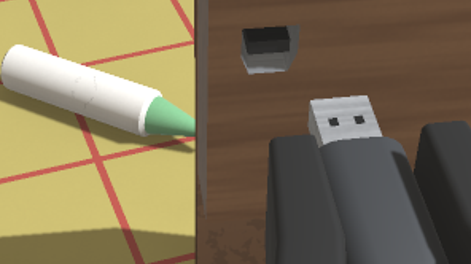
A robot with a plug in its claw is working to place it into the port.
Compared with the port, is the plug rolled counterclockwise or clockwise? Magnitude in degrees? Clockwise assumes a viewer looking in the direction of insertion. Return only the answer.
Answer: Counterclockwise, 1 deg
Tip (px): [335, 118]
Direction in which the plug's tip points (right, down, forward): [-0.08, -0.75, 0.65]
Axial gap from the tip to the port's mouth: 16 mm
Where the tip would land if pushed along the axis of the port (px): [315, 50]
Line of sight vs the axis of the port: 36 deg
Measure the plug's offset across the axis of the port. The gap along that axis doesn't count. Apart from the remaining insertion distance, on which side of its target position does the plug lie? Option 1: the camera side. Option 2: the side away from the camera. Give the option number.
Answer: 2
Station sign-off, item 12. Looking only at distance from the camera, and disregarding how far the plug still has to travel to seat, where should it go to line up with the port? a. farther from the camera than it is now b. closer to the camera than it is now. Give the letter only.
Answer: b
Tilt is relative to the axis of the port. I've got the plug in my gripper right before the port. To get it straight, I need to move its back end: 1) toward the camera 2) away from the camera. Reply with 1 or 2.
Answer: 2
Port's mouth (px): [269, 50]
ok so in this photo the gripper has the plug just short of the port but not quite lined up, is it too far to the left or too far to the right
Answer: too far to the right
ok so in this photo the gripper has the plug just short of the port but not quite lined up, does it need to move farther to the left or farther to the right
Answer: farther to the left
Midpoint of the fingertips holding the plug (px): [361, 186]
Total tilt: 2 deg
